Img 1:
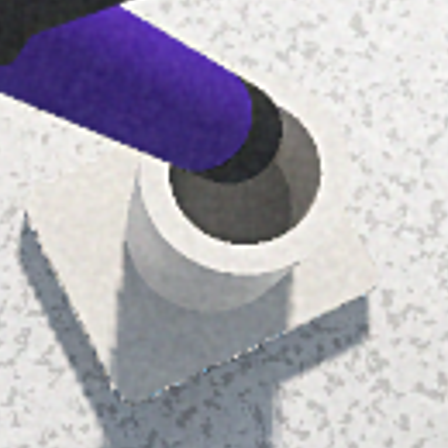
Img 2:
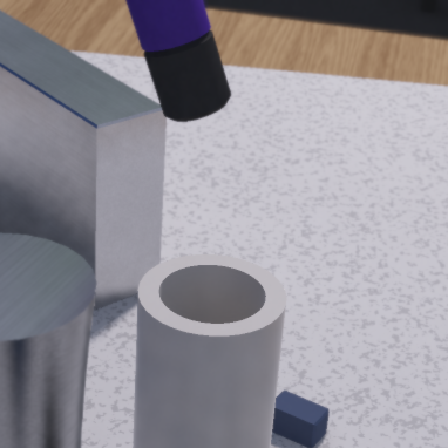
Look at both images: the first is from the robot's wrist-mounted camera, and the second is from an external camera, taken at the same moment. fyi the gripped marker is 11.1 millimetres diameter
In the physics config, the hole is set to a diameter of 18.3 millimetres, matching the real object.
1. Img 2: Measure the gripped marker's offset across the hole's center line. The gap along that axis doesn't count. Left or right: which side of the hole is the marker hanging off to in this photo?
left

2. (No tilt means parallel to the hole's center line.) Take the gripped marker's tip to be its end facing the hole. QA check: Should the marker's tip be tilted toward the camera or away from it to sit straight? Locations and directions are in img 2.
The tip should be tilted 6° away from the camera.

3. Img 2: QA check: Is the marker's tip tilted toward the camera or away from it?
The tip is tilted 6° toward the camera.
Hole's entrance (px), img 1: (244, 171)
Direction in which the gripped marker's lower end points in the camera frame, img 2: [0.28, 0.86, 0.43]
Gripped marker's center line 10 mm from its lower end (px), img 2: (180, 49)
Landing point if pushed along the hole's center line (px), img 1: (211, 178)
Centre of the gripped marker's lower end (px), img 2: (199, 109)
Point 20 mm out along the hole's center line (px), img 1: (259, 145)
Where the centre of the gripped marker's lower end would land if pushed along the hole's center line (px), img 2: (188, 290)
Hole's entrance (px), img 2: (212, 293)
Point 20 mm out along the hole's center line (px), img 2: (219, 189)
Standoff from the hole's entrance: 33.8 mm
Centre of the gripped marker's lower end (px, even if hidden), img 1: (233, 133)
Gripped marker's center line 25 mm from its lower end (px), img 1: (155, 94)
